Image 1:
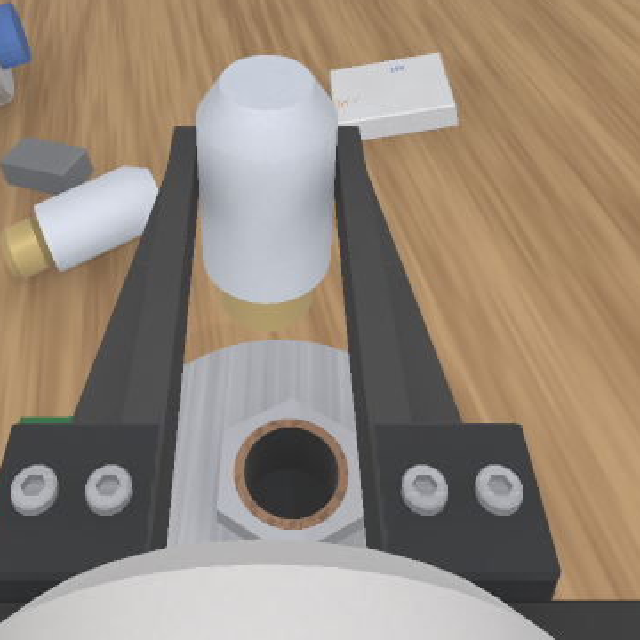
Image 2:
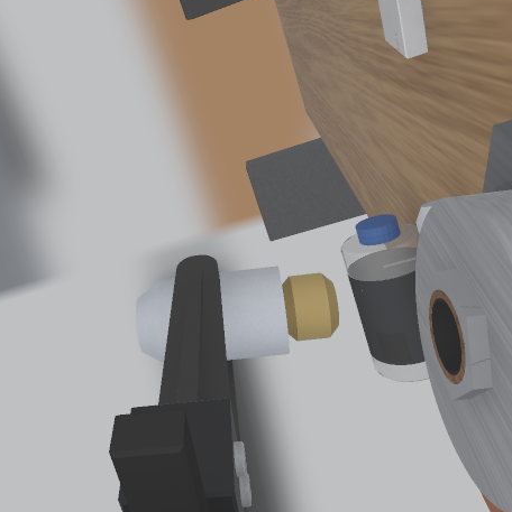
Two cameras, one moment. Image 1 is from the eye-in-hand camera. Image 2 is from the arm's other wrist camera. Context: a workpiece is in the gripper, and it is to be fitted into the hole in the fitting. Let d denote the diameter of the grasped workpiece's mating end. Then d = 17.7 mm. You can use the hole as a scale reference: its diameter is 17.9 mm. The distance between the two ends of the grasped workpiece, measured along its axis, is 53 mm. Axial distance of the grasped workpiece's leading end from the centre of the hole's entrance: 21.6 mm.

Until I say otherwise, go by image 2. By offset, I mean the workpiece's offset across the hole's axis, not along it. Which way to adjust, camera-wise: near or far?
Near.
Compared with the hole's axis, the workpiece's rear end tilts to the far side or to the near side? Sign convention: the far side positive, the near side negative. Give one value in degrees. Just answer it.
0
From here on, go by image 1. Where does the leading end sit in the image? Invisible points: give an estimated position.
[266, 303]
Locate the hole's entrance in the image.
[291, 471]
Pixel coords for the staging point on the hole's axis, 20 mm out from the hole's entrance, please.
[292, 404]
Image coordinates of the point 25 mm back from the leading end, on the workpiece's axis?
[266, 209]
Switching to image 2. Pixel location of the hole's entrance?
[445, 336]
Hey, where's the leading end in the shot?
[334, 303]
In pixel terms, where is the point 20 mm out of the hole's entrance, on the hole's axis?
[358, 345]
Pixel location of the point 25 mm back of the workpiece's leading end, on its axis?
[243, 313]
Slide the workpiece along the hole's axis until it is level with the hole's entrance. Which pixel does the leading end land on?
[415, 295]
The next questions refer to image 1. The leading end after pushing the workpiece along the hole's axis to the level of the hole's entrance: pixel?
[266, 374]
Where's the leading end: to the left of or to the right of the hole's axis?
Left
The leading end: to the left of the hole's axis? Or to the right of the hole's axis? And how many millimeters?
5 mm left
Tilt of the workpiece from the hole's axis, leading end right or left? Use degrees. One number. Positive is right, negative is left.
0
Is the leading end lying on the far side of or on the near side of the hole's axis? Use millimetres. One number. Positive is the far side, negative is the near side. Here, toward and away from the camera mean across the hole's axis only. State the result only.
21
